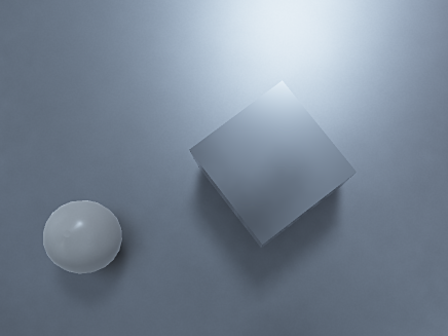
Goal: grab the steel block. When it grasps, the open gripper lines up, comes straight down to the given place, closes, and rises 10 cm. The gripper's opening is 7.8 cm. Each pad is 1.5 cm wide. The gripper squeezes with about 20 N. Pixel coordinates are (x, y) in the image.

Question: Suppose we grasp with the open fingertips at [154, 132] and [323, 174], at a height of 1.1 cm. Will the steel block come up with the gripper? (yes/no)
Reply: no
